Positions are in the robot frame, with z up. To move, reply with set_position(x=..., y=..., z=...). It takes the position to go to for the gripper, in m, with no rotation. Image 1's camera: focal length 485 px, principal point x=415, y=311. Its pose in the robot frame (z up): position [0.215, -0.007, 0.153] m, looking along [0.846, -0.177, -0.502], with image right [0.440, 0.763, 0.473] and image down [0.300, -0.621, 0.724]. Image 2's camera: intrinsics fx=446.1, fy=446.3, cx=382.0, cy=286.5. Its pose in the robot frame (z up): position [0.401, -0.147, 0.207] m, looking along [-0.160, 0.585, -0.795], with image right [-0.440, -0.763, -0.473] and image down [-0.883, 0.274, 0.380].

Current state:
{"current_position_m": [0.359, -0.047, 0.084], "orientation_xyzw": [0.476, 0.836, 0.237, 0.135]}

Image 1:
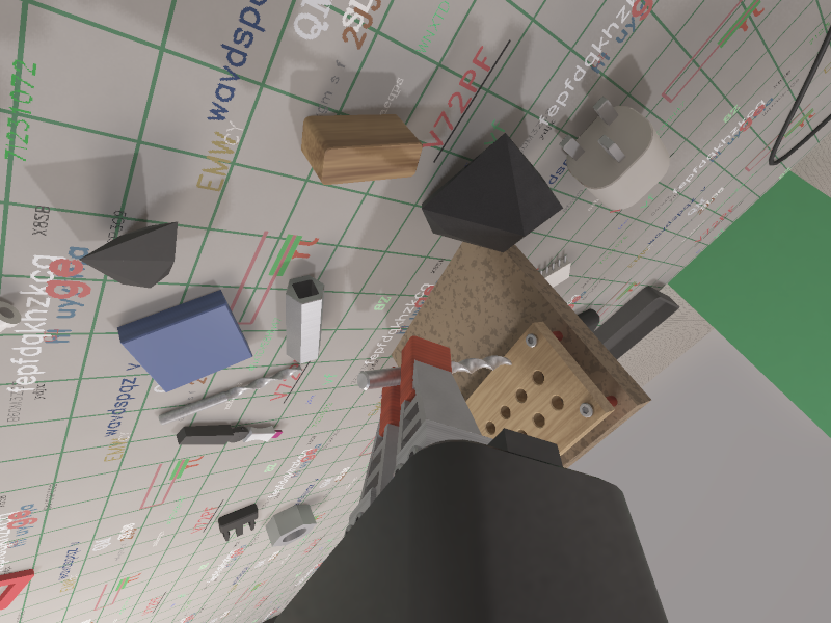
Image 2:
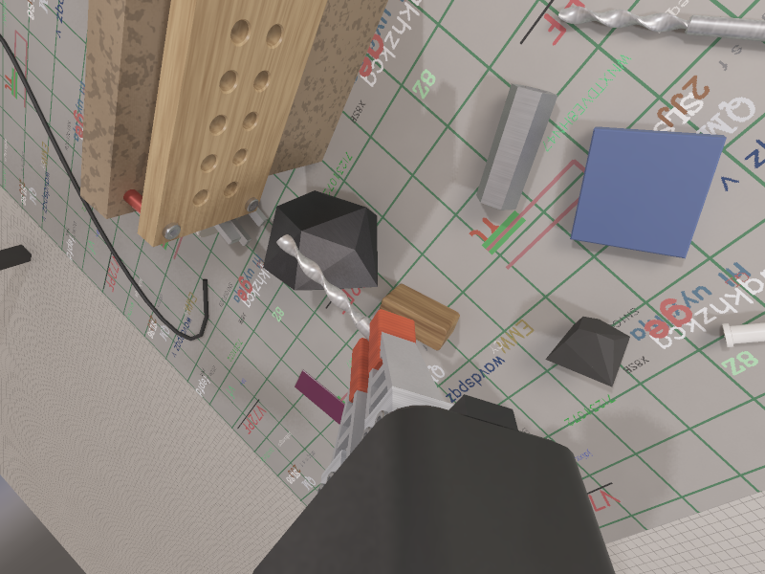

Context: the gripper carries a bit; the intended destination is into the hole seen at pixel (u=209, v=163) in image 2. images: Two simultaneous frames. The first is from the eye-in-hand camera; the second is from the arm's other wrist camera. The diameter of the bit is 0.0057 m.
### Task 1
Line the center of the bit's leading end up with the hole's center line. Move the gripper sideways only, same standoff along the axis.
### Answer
set_position(x=0.370, y=-0.065, z=0.104)
